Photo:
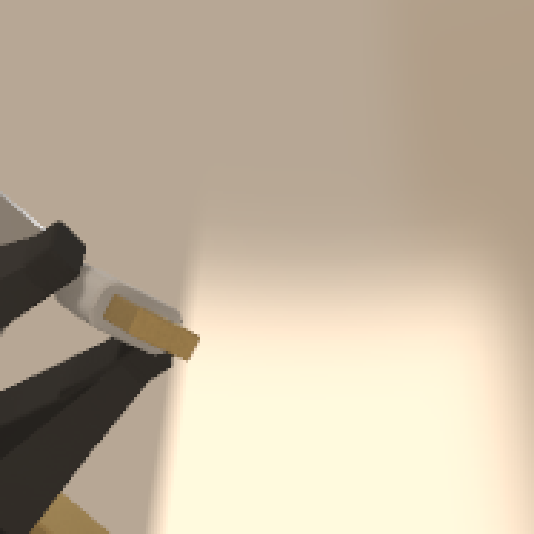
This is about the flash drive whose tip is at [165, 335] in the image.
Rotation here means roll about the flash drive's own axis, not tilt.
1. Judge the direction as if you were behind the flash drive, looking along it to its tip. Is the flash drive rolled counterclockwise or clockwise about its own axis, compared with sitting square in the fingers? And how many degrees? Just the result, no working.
Clockwise, 17.2°
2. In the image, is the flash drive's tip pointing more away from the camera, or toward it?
Toward
